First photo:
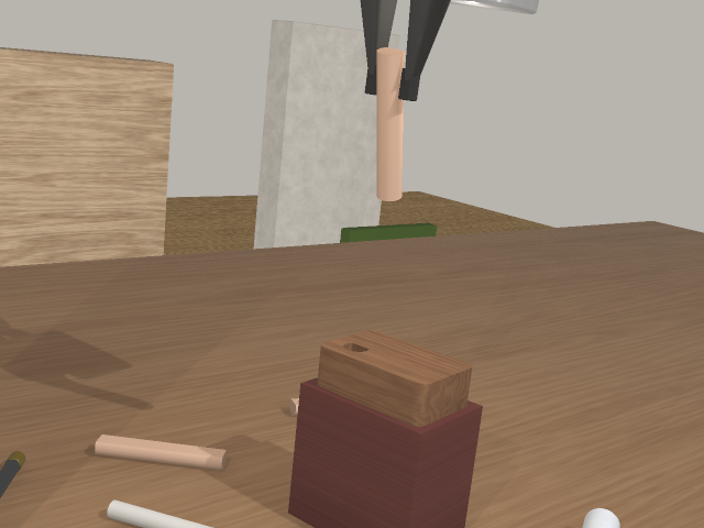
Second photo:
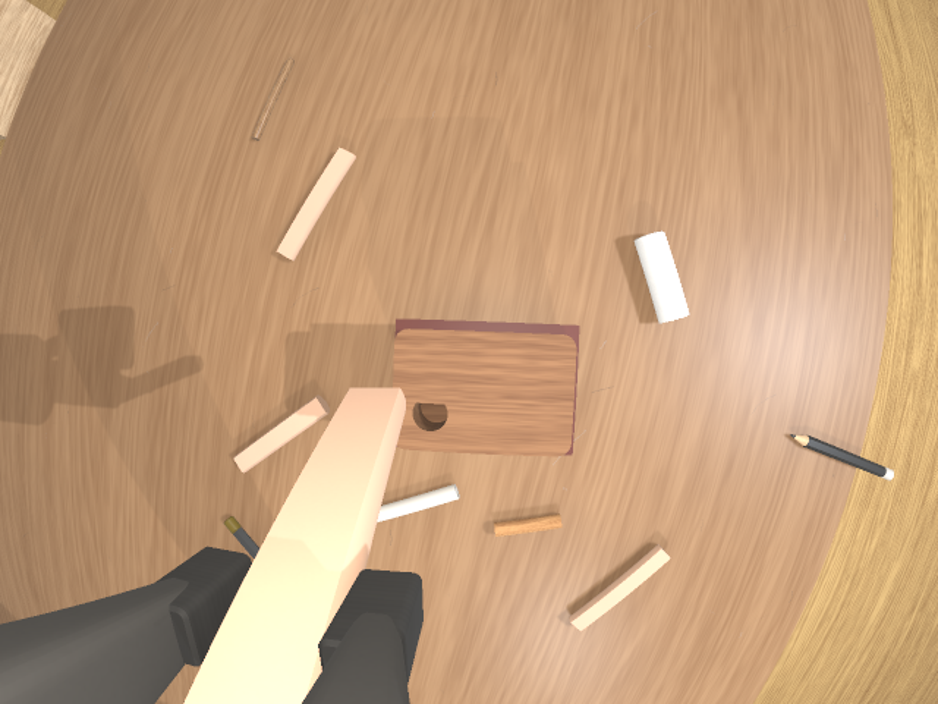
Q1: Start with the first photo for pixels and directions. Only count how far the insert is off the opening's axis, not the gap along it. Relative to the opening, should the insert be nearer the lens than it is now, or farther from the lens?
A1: Nearer
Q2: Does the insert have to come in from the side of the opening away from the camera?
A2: Yes
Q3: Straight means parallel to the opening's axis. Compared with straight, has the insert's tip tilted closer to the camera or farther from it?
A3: Farther from the camera.
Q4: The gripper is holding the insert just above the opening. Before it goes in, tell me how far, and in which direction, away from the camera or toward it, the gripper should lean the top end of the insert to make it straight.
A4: 16 degrees, away from the camera
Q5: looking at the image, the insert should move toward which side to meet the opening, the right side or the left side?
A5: the left side
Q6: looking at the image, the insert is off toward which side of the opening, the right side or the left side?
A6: the right side
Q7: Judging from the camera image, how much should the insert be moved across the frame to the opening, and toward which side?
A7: 9.4 mm toward the left
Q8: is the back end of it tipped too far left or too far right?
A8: left
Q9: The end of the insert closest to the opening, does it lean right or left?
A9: It leans right.
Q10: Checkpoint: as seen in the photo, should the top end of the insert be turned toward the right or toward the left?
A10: right
